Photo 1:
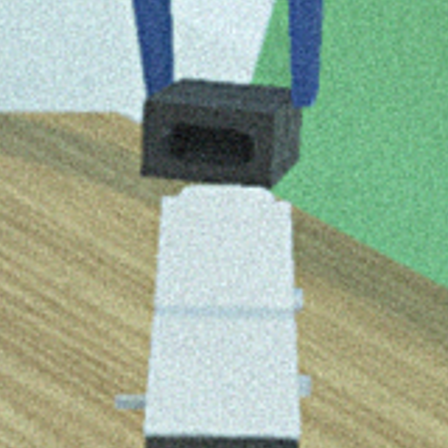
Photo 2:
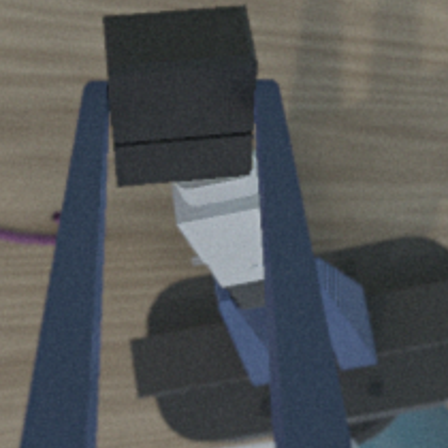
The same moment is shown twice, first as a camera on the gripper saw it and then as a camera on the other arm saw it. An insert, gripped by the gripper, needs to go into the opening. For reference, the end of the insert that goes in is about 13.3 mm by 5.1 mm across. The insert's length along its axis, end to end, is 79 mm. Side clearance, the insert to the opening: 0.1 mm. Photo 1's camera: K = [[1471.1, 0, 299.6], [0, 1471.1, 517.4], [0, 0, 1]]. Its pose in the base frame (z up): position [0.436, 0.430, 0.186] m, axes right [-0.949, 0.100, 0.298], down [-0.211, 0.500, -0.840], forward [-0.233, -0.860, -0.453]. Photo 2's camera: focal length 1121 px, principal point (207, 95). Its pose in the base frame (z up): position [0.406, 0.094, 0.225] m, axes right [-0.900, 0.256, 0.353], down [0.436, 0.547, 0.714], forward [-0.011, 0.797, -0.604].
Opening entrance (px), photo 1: (206, 145)
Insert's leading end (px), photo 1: (226, 202)
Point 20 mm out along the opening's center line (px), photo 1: (170, 173)
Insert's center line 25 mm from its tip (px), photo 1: (224, 304)
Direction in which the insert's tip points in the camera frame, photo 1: [-0.03, -0.66, 0.75]
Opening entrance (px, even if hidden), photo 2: (180, 151)
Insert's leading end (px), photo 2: (213, 169)
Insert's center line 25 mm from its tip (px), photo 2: (237, 217)
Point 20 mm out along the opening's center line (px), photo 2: (181, 231)
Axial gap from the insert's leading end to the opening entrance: 11.4 mm
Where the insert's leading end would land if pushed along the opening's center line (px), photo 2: (215, 121)
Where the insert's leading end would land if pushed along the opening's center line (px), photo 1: (244, 185)

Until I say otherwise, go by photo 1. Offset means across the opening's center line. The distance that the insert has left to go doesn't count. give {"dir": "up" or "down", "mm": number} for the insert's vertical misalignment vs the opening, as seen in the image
{"dir": "down", "mm": 5.4}

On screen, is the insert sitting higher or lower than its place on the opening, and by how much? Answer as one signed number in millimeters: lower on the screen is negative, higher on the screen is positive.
-5.4 mm

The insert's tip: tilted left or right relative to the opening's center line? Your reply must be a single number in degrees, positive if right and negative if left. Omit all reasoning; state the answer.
-11

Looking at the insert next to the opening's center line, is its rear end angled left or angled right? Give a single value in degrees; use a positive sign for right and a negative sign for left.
+11

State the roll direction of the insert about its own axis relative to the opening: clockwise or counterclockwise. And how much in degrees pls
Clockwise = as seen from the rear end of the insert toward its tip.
0 deg

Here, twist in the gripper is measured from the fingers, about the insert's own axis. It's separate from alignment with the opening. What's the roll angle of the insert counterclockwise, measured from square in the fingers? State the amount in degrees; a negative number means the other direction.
0

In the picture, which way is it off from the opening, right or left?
right

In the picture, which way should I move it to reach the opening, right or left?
left

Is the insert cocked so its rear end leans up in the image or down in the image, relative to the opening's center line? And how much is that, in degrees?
17 deg down
